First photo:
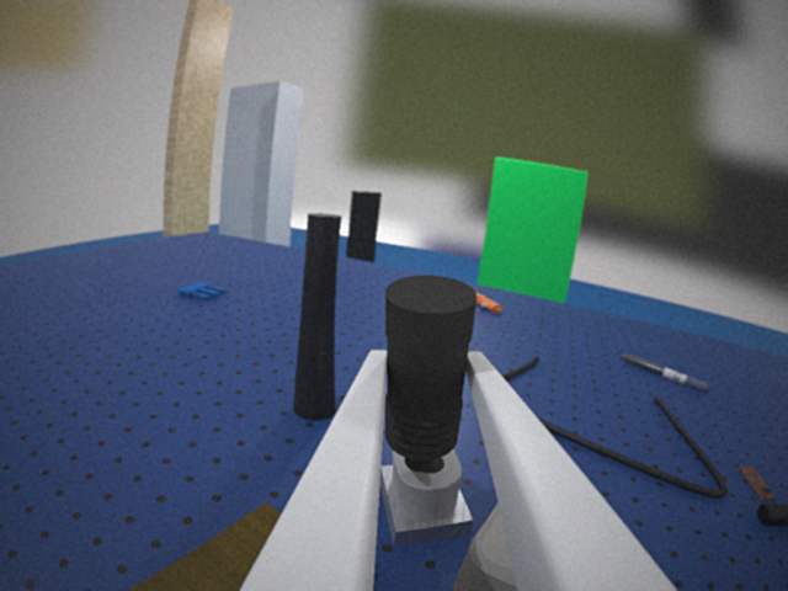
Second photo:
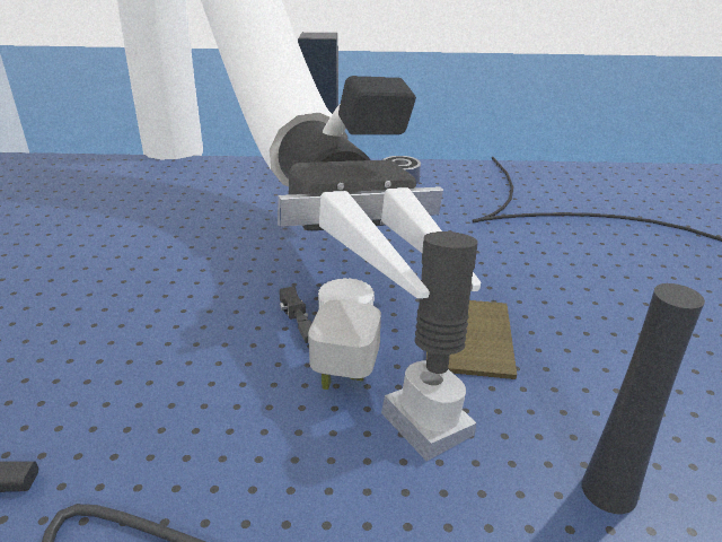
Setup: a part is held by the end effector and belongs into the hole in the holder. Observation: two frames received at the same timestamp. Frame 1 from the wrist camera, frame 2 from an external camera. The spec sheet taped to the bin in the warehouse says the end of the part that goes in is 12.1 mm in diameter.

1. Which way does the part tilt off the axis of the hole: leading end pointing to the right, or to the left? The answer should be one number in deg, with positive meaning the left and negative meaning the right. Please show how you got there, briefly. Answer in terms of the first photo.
Leading end at (419, 461)
50 mm back along its center line: (427, 359)
If it were straight, that would be at (426, 349)
The difference has a component of 1.6 px to the right
At about 3.01 px/mm, that's 1.6 / 3.01 = 0.5 mm
Its rear end leans asin(0.5 / 50) = 1° that way, so its leading end points to the left
So: 1
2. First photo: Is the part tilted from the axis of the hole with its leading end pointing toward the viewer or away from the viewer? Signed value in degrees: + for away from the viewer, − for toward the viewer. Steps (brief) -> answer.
If it were straight, the part would be seen about 49° from end-on
It's seen about 41° from end-on
Its rear end leans 49 - 41 = 8° toward the viewer, so its leading end points away from the viewer
So: 8
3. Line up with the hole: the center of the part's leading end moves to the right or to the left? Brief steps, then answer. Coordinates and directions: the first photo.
Leading end at (419, 461), hole at (429, 463)
Gap along the axis ≈ 3.4 mm
Pushed straight in, it lands at (419, 467)
Its miss has a component of 10.1 px to the left
Scale that way ≈ 2.45 px/mm
Offset = 10.1 / 2.45 = 4.1 mm
So: Right
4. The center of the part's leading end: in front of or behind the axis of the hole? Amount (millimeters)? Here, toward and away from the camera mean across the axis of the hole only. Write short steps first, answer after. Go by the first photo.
The first photo: leading end at (419, 461), hole at (429, 463)
The second photo: leading end at (437, 368), hole at (431, 377)
Let g be the gap along the axis, d the offset away from the first photo's camera, and s the offset to the right in the first photo
s ≈ -4.1 mm
In the first photo it looks 0.4 mm out along the axis: 0.75 g + 0.66 d + 0.01 s = 0.4
In the second photo it looks 5.7 mm out along the axis: 0.8 g - 0.52 d - 0.3 s = 5.7
Solving: g = 3.5 mm, d = -3.3 mm
So: In front, 3.3 mm
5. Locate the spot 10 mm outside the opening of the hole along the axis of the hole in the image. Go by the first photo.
(431, 444)
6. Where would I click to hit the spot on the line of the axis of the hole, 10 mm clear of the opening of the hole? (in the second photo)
(434, 362)
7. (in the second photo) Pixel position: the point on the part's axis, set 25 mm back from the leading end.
(441, 327)
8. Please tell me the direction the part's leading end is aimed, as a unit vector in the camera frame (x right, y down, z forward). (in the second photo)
[-0.05, 0.93, 0.35]
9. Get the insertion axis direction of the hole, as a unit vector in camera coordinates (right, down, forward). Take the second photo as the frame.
[-0.10, 0.88, 0.47]
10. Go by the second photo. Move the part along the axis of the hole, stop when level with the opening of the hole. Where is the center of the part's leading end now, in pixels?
(436, 373)
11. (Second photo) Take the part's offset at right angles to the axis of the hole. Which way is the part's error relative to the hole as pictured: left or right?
Right
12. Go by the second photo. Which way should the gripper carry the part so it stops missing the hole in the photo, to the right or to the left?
It should carry it to the left.
